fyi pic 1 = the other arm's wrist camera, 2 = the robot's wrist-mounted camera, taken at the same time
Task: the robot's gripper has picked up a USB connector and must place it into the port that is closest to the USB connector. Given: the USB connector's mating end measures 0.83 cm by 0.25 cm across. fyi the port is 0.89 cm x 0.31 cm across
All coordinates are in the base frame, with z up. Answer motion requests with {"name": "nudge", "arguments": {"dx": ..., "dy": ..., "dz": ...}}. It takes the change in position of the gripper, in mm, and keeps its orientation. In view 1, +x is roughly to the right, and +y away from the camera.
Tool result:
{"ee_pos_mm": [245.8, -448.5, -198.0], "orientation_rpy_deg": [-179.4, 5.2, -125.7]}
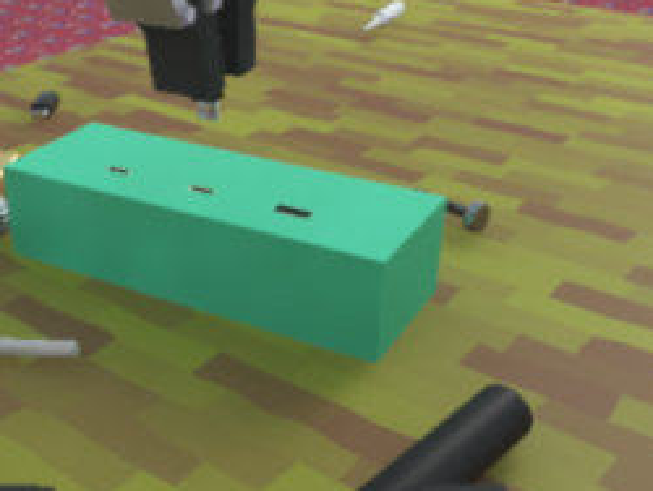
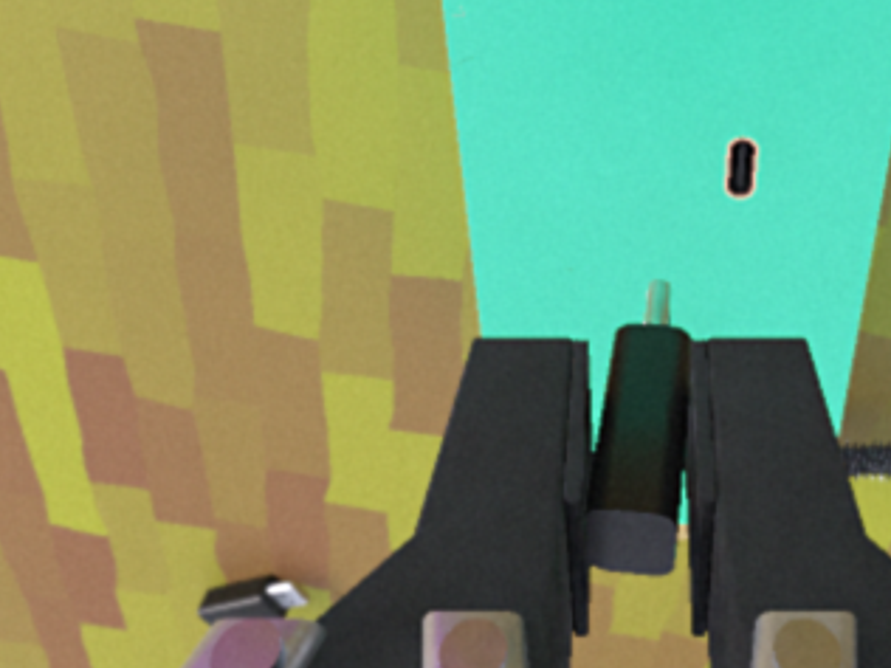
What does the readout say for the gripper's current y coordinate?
-448.5
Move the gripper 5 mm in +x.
{"name": "nudge", "arguments": {"dx": 5.0, "dy": 0.0, "dz": 0.0}}
